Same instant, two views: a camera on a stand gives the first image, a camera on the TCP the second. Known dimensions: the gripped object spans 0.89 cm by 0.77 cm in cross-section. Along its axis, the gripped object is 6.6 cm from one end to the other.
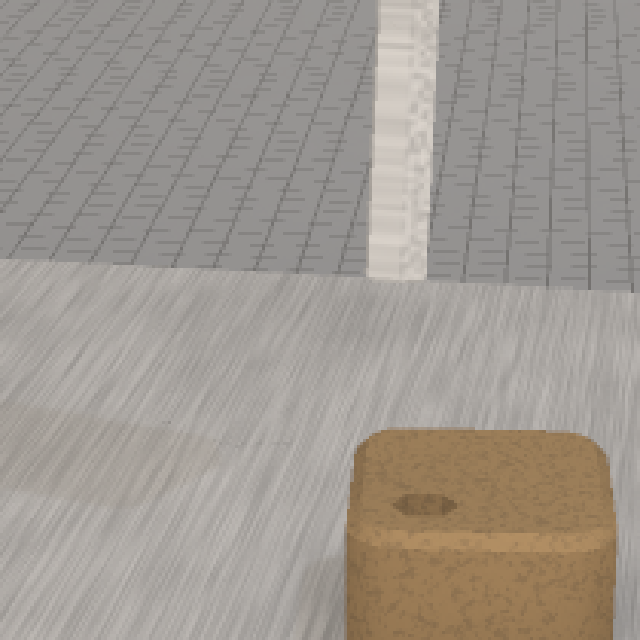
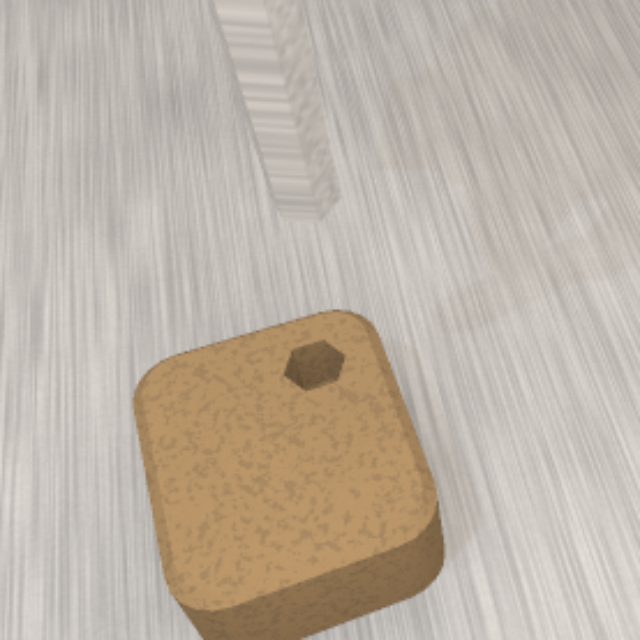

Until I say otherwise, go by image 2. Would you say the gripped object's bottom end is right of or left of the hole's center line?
Right

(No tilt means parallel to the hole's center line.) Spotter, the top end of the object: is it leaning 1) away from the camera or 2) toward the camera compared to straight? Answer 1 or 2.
2

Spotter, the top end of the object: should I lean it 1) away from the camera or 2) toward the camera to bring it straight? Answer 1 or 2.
1

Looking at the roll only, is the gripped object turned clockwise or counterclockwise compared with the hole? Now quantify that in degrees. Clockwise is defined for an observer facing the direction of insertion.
Clockwise, 23°

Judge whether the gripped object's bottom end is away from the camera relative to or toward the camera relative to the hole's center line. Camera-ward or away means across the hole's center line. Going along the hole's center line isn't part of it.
Away

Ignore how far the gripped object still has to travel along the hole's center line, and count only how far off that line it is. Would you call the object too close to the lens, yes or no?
No
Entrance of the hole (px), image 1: [425, 505]
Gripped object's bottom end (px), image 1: [394, 280]
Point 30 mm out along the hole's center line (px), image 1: [429, 297]
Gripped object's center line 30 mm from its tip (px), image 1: [405, 51]
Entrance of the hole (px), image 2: [314, 365]
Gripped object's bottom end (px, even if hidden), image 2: [306, 198]
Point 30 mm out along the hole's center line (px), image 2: [276, 228]
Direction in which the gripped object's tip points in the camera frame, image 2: [-0.08, 0.45, 0.89]
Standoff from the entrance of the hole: 3.26 cm
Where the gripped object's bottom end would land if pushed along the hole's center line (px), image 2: [342, 349]
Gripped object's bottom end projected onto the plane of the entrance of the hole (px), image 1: [391, 508]
